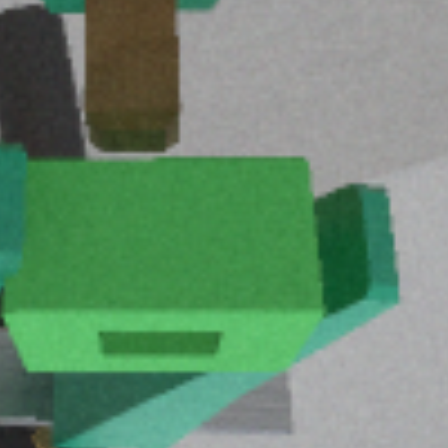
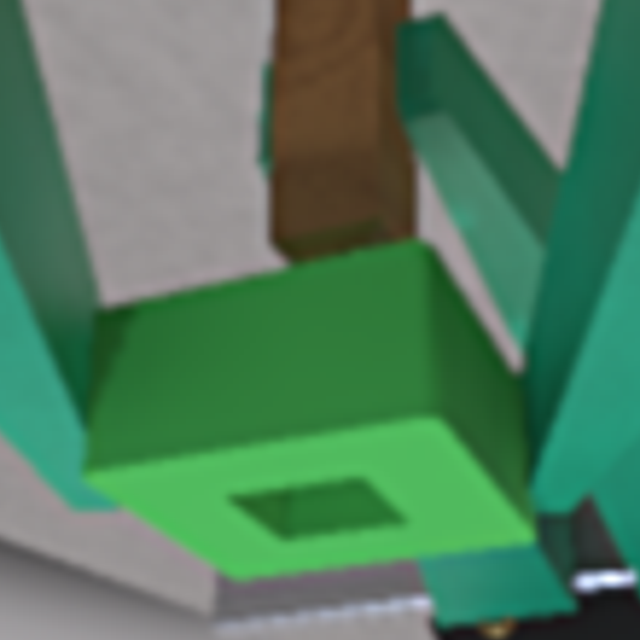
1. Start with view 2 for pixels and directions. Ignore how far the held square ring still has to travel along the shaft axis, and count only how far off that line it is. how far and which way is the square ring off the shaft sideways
2 mm left
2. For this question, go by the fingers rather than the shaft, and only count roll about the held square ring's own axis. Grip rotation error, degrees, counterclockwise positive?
+21°
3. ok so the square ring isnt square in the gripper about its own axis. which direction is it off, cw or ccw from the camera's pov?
ccw
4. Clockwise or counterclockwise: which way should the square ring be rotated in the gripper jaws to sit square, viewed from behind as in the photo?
Clockwise
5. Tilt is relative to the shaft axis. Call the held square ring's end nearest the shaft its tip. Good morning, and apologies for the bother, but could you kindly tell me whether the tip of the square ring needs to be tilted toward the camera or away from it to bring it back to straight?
Away
